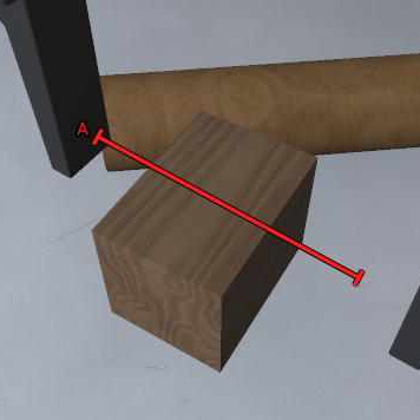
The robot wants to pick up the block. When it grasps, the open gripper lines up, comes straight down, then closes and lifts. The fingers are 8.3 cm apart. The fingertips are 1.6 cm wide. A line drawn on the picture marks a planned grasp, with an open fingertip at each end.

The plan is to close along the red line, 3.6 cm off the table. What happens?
It's held firmly, and lifts cleanly.
